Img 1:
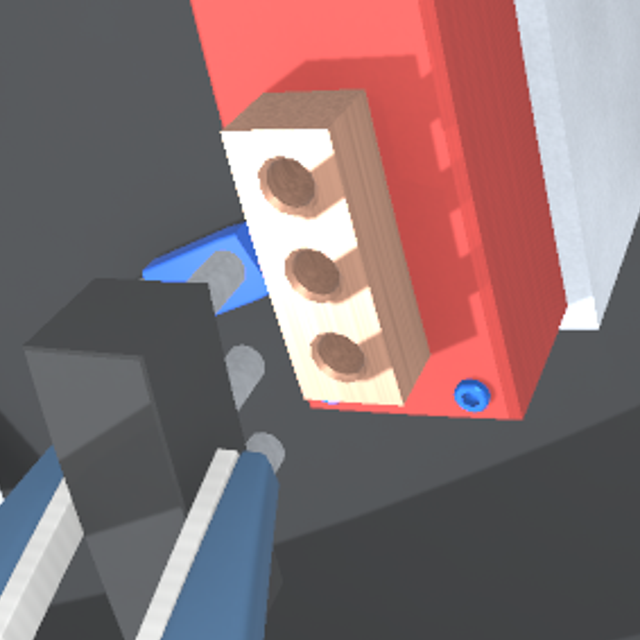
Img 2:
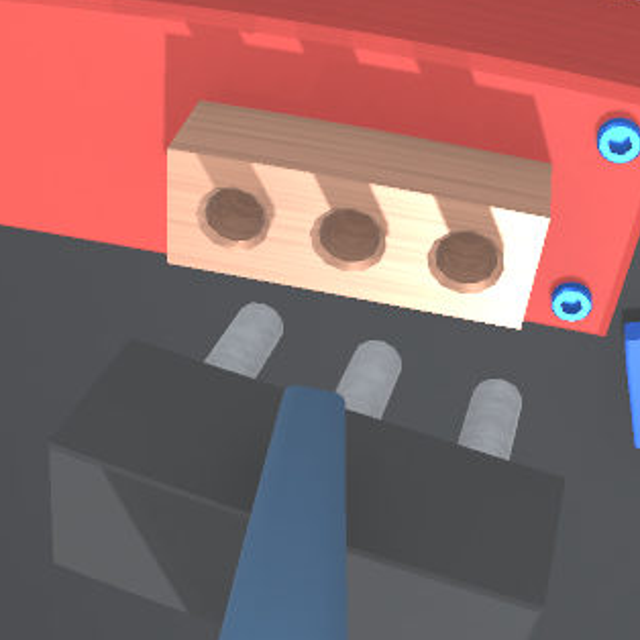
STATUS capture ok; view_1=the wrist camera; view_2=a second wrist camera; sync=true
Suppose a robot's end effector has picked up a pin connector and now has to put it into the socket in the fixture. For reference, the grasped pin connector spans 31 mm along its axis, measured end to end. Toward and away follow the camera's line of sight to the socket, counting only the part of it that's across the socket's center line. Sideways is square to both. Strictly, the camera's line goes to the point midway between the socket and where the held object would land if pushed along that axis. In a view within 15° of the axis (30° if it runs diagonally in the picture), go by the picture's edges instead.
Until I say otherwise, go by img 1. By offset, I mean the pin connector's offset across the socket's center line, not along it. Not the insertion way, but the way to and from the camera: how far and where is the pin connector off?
7.9 mm too far from the camera
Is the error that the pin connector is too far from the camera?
Yes
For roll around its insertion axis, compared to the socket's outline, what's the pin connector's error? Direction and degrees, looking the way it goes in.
Clockwise 4°
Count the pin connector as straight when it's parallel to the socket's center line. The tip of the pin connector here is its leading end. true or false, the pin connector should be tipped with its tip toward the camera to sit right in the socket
true
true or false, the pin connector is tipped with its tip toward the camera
false
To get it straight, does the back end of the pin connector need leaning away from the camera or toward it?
Away from the camera
